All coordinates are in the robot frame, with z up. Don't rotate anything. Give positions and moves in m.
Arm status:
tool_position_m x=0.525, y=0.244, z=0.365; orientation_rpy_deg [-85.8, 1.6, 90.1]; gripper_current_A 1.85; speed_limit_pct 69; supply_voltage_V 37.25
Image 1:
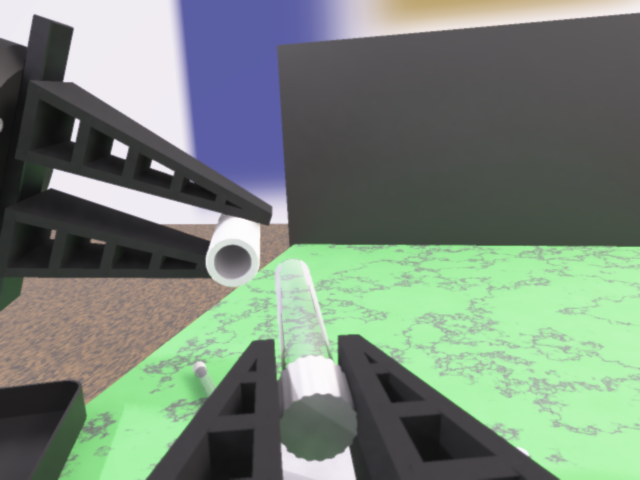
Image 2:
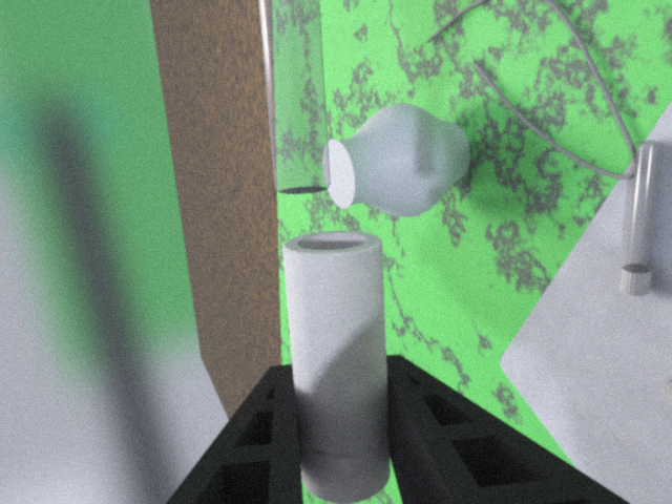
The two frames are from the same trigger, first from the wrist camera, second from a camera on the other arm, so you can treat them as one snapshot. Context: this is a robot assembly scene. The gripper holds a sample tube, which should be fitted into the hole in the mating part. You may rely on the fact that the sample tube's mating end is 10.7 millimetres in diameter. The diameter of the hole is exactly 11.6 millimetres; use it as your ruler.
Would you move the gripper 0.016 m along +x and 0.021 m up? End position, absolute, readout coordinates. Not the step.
x=0.541, y=0.244, z=0.386
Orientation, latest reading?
[-85.8, 1.6, 90.1]
